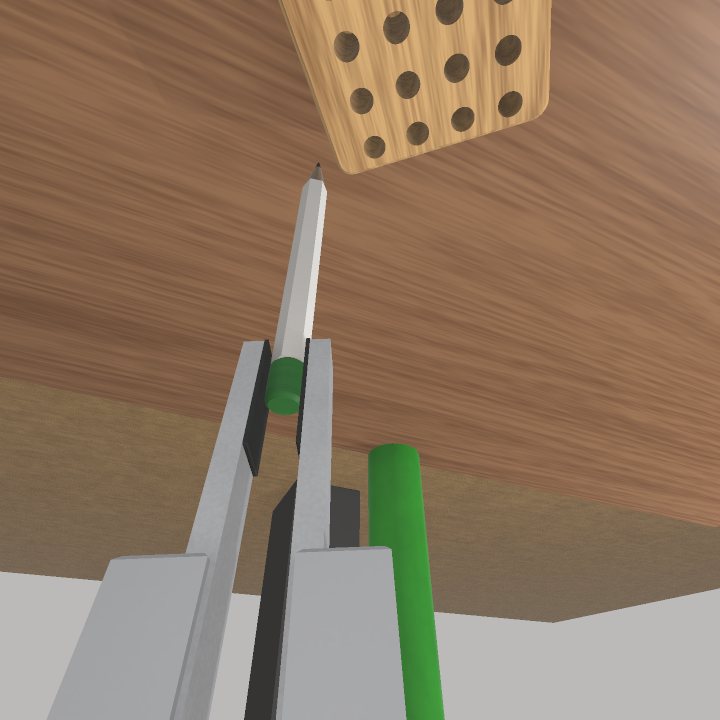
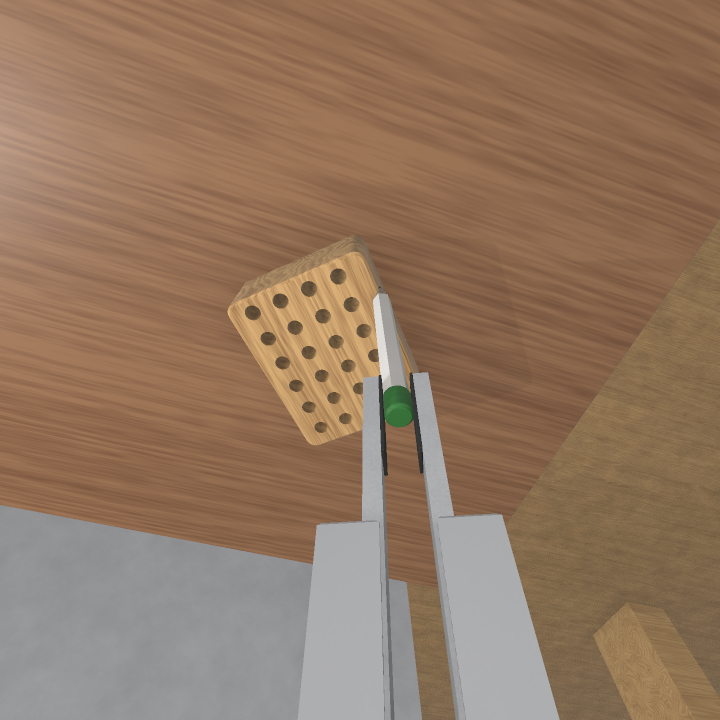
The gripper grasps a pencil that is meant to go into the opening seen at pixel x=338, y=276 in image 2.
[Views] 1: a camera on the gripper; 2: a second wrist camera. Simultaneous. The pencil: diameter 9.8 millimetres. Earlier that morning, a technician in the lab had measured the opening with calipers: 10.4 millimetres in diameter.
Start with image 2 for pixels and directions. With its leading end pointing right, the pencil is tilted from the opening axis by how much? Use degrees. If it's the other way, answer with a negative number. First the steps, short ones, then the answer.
Leading end at (379, 287)
50 mm back along its center line: (385, 322)
If it were straight, that would be at (385, 322)
The difference has a component of 0.0 px right
At about 2.09 px/mm, that's 0.0 / 2.09 = 0.0 mm
Its tail end leans asin(0.0 / 50) = 0° that way
So: 0

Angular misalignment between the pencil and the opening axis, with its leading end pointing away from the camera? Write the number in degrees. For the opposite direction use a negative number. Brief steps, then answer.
If it were straight, the pencil would be seen about 20° from end-on
It's seen about 20° from end-on
Its tail end leans 20 - 20 = 0°
So: 0

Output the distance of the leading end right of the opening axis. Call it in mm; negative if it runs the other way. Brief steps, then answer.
Leading end at (379, 287), opening at (338, 276)
Gap along the axis ≈ 21.1 mm
Pushed straight in, it lands at (377, 276)
Its miss has a component of 39.5 px right
Scale that way ≈ 1.6 px/mm
Offset = 39.5 / 1.6 = 24.7 mm
So: 24.7
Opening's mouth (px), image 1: (374, 147)
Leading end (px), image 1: (318, 163)
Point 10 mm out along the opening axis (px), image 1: (374, 157)
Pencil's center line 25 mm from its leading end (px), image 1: (314, 193)
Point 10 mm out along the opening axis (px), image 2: (337, 281)
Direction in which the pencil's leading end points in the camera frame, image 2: [-0.01, -0.49, 0.87]
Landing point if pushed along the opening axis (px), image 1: (321, 142)
